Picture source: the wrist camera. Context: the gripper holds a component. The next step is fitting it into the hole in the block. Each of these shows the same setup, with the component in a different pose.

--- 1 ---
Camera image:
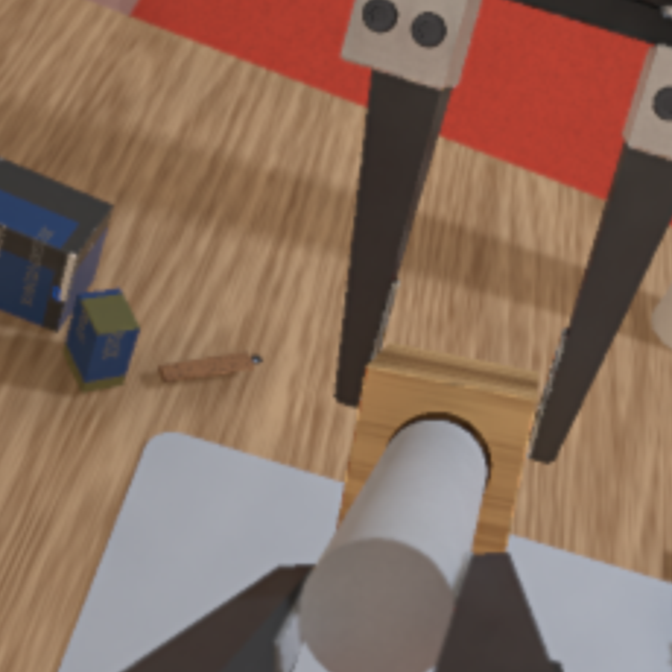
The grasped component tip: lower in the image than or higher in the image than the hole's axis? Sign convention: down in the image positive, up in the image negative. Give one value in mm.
0

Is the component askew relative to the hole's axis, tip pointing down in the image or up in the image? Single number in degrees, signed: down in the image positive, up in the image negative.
0

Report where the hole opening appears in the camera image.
(437, 465)

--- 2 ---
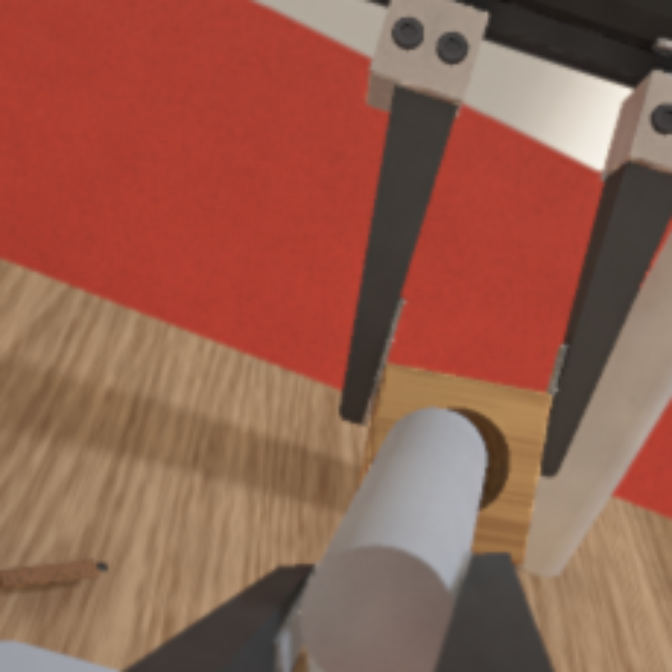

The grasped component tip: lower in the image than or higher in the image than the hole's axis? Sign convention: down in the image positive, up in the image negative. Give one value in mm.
0

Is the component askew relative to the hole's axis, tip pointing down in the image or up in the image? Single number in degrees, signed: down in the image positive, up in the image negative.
-18

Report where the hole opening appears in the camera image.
(456, 461)

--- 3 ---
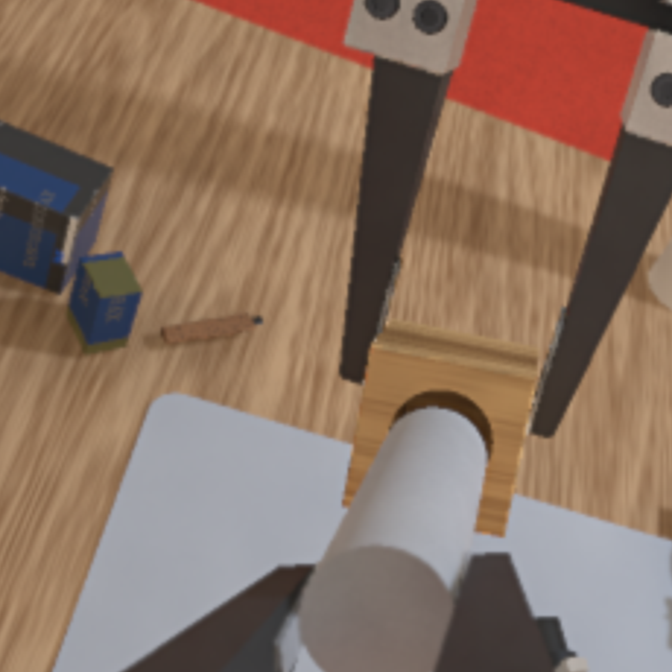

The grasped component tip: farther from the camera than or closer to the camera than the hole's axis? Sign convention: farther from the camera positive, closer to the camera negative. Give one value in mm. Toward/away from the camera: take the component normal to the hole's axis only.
0

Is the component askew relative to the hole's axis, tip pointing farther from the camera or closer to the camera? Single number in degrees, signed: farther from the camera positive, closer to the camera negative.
0

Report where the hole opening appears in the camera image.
(440, 441)

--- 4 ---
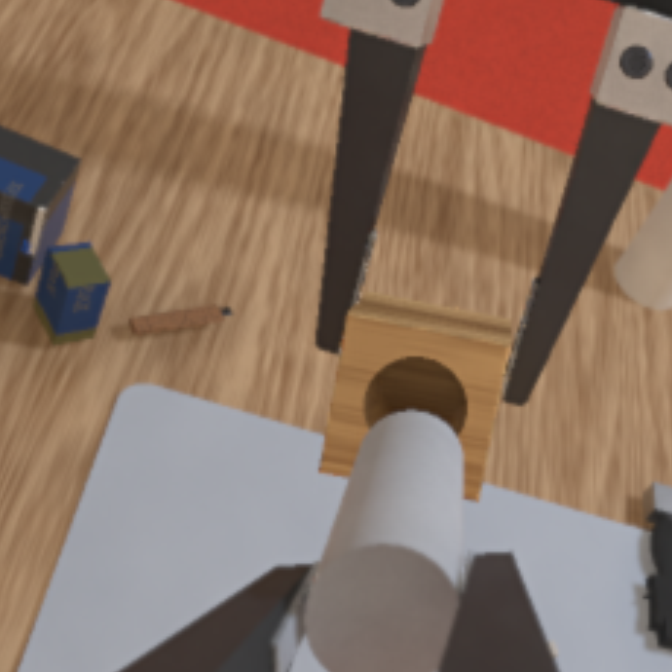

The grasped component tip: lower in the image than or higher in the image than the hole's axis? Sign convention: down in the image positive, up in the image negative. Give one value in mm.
+5

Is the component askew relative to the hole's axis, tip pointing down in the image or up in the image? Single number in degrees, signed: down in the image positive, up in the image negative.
0

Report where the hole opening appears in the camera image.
(415, 407)

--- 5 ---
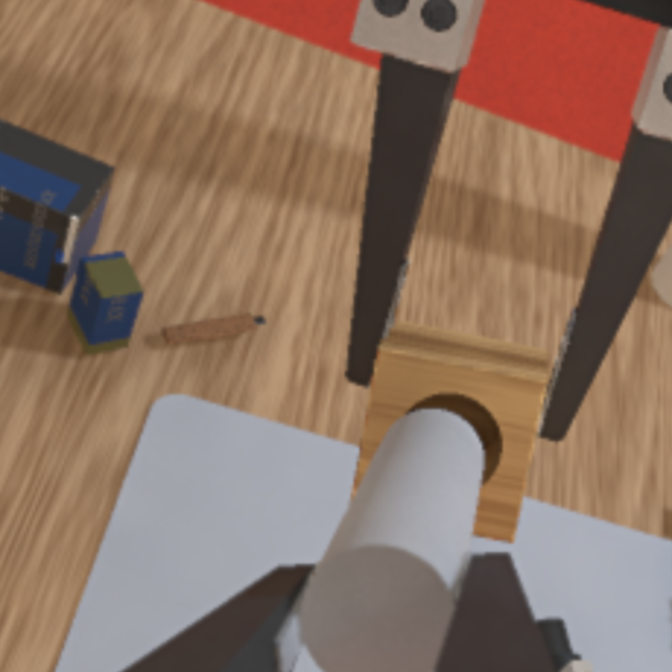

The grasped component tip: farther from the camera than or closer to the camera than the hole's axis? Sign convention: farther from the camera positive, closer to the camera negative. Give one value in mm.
+1

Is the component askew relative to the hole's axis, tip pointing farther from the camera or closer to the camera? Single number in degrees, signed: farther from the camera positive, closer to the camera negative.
0

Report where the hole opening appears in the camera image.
(448, 445)

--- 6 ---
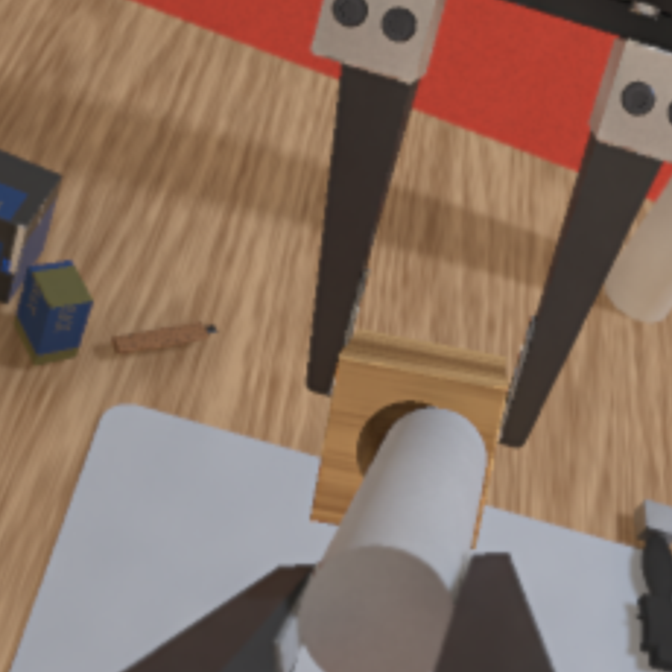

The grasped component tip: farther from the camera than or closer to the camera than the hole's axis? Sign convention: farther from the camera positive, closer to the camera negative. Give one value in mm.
-2

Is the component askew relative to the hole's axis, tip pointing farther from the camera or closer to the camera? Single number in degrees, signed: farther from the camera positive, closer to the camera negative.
-1

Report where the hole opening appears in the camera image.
(409, 453)
